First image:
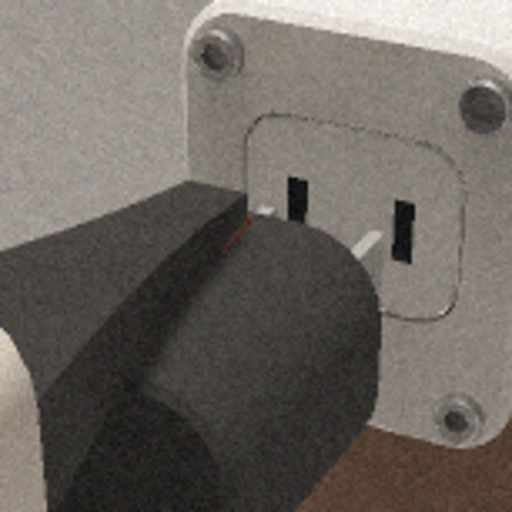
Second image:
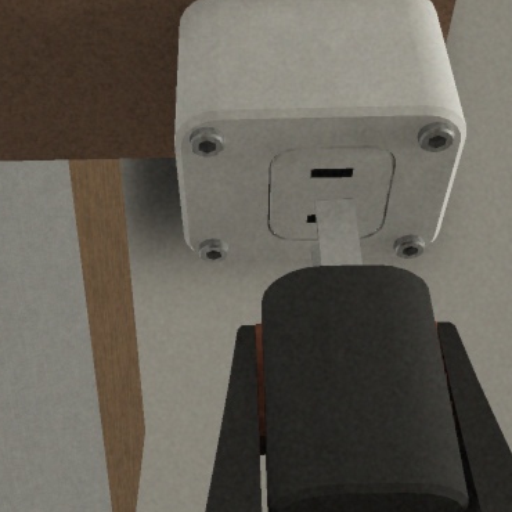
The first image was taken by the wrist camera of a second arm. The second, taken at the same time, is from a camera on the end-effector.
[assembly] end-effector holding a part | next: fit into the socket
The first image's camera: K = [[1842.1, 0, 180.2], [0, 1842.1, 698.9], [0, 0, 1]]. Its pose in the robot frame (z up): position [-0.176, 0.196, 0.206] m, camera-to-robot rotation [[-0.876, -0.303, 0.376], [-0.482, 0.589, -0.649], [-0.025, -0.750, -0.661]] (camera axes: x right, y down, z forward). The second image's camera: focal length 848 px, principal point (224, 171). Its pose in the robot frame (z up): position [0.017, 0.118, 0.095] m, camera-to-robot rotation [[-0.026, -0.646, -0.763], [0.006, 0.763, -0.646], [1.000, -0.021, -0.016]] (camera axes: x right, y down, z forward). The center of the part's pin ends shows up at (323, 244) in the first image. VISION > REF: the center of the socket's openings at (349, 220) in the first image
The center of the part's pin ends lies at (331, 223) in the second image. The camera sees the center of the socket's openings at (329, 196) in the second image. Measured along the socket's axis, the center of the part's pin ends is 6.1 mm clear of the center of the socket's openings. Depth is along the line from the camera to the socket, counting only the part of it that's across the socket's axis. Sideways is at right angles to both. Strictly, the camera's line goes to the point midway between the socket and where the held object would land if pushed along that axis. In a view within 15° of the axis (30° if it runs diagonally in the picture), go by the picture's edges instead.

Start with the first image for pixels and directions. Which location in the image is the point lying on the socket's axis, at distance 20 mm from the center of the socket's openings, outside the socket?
(267, 302)

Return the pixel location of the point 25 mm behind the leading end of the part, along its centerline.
(214, 353)

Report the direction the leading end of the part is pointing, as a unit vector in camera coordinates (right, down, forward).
[0.48, -0.59, 0.65]

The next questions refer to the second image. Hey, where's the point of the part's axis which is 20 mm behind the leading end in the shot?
(342, 327)

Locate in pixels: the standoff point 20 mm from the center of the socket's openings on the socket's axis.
(339, 294)

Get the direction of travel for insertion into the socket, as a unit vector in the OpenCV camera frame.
[-0.01, -0.76, 0.65]

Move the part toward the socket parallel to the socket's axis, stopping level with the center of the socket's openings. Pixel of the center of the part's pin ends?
(328, 195)

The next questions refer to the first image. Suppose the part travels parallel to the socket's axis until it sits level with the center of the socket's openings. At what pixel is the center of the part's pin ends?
(347, 221)

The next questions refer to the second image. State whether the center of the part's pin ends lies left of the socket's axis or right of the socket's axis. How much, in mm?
0.1 mm left

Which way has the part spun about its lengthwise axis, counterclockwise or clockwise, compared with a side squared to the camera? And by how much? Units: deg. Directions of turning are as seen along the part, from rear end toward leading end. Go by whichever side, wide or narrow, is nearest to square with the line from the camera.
8° clockwise

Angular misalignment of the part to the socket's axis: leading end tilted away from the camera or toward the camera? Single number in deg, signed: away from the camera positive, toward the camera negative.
0
